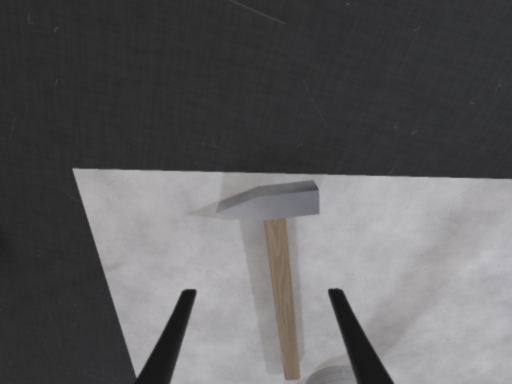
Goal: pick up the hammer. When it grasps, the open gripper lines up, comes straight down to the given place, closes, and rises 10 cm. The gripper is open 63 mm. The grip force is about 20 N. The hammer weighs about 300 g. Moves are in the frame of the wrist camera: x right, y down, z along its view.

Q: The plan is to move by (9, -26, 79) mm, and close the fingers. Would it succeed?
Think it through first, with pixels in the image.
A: Open fingertips: (232, 219) and (310, 218)
Their height above the table: 27 mm
Way in: clear.
Between the pads: nothing. They close 5 mm short of it.
Answer: No.

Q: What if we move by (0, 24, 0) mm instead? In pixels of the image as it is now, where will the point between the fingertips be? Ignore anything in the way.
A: (261, 342)

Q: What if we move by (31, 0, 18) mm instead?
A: (317, 277)

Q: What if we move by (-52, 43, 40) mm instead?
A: (180, 331)

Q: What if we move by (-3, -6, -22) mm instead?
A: (254, 300)

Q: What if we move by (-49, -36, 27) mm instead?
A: (177, 212)

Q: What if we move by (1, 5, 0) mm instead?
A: (264, 300)

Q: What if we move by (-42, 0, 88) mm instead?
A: (210, 247)

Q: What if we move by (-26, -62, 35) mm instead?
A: (219, 169)
